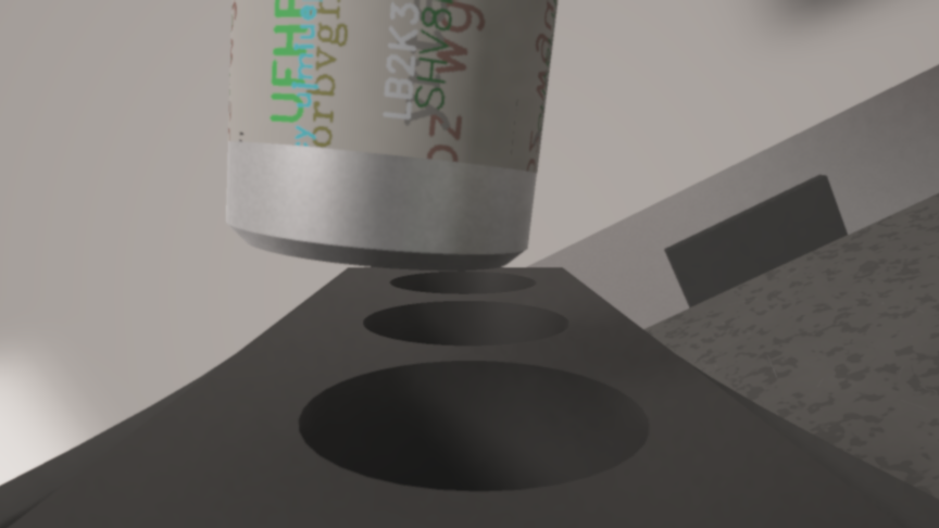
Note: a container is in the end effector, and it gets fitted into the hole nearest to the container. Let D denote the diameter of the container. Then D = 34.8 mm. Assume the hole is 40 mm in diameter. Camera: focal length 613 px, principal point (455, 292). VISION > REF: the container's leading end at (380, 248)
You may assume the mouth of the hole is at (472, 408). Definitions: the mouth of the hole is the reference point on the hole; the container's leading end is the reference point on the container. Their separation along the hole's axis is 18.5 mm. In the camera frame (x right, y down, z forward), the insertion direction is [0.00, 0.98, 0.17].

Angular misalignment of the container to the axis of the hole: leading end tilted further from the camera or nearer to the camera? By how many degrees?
further, 1 degree

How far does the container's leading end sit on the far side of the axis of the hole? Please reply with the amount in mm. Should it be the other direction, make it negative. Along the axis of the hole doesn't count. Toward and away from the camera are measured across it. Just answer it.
+4.7

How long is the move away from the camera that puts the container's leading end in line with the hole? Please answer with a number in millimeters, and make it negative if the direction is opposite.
-4.7

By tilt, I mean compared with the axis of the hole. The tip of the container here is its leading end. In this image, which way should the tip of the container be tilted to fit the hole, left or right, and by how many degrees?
Right, 6 degrees

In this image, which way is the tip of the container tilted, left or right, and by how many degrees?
Left, 6 degrees

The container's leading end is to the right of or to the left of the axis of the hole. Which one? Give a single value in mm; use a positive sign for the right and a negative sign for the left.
-10.8

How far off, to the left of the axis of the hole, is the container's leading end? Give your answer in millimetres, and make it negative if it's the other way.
+10.8

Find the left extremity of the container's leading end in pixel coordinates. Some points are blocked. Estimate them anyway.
(250, 236)

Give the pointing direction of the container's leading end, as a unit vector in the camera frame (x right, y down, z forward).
[-0.10, 0.98, 0.18]

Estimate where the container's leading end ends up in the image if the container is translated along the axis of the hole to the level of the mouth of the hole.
(383, 396)
